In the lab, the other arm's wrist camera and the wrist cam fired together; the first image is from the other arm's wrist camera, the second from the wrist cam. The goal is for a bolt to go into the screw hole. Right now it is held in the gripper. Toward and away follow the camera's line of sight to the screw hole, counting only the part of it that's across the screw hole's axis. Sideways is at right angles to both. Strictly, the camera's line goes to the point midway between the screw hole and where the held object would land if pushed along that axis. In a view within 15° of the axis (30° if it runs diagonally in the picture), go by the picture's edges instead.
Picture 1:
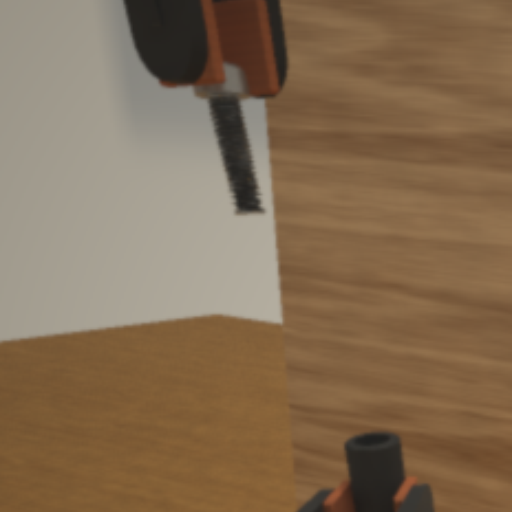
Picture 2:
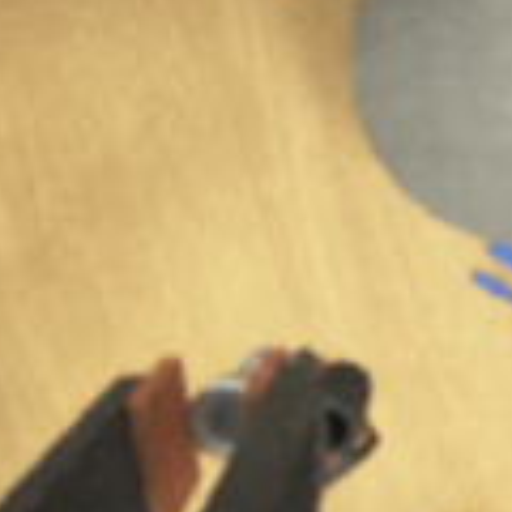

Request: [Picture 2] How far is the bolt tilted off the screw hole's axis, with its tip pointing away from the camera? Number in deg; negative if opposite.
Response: 2

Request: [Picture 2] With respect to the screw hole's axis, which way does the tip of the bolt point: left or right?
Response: right

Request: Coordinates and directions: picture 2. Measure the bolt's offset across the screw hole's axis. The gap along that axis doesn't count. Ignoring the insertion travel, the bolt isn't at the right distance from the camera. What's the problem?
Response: It's too close to the camera.

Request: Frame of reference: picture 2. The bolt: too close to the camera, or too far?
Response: Too close
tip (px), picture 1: (250, 214)
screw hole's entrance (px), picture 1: (372, 439)
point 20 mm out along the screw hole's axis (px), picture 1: (358, 343)
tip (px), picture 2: (271, 365)
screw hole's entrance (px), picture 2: (327, 429)
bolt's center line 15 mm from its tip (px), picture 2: (248, 397)
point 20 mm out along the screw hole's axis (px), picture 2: (310, 473)
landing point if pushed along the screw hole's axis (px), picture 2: (318, 287)
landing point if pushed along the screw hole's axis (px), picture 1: (291, 423)

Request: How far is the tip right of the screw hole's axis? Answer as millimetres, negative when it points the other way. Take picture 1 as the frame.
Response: -15.4

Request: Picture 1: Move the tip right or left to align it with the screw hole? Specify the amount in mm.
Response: 15.4 mm right
